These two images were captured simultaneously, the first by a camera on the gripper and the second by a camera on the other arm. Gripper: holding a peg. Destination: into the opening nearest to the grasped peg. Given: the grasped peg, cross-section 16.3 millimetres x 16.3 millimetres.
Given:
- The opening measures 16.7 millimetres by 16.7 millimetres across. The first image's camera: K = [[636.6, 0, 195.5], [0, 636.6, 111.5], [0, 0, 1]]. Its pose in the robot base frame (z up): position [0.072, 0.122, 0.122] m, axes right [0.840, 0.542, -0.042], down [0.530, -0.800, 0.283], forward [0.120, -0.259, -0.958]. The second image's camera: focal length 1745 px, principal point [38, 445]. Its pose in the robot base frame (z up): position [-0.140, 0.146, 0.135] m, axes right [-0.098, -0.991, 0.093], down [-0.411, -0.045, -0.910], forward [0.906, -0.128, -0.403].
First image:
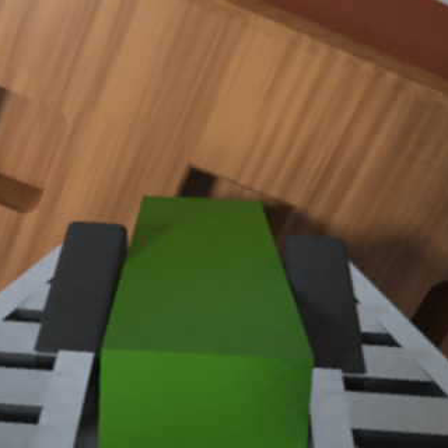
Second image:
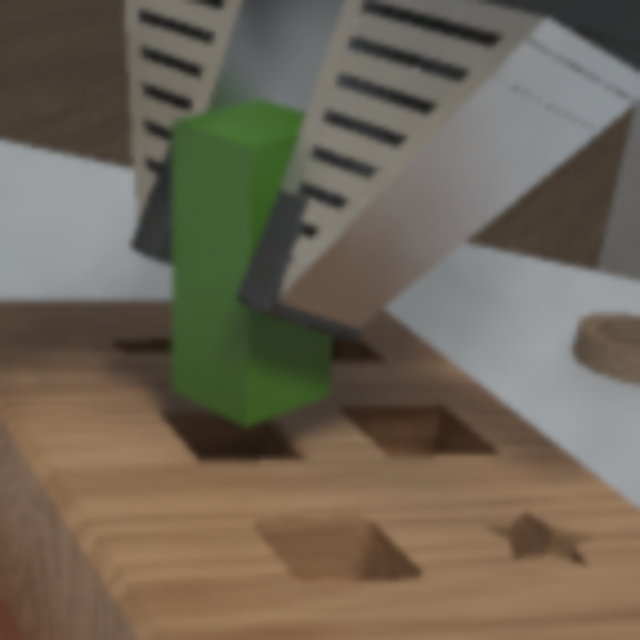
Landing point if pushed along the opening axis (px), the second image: [242, 444]
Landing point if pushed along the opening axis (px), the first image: [200, 226]
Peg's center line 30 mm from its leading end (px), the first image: [200, 374]
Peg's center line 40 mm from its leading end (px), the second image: [256, 125]
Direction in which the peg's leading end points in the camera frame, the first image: [0.00, -0.16, 0.99]
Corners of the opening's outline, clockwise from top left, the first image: [191, 168], [293, 209], [248, 297], [150, 259]
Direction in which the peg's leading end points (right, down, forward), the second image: [0.03, 0.90, 0.44]

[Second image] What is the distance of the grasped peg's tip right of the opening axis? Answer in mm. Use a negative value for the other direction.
+1
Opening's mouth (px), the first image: [220, 235]

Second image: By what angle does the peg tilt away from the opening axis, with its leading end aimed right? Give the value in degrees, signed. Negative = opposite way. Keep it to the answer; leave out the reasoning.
+7

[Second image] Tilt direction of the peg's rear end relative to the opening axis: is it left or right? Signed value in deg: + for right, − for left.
-7

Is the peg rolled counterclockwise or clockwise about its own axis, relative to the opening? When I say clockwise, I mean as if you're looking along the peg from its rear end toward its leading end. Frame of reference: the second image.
Counterclockwise

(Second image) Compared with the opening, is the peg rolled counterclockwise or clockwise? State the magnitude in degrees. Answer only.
Counterclockwise, 20°
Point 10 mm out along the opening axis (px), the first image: [220, 268]
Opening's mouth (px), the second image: [234, 435]
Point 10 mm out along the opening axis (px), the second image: [243, 373]
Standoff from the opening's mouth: 8 mm
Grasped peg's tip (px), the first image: [198, 253]
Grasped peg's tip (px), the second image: [250, 392]

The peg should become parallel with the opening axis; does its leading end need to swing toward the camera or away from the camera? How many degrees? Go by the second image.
Toward, 4°

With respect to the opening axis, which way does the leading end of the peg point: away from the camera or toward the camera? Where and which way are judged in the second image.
Away

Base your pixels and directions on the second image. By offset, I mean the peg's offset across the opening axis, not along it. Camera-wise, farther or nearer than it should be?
Nearer

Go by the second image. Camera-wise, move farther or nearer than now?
Farther

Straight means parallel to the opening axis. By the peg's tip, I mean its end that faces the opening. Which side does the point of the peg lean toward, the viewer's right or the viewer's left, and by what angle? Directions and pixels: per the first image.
The viewer's left, 2°

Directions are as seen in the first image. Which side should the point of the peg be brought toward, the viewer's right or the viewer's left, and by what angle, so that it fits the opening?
The viewer's right, 2°

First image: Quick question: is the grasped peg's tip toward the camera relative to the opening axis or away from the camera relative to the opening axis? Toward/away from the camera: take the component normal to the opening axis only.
Toward

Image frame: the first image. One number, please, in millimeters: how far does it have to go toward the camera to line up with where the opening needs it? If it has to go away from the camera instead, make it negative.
-1 mm
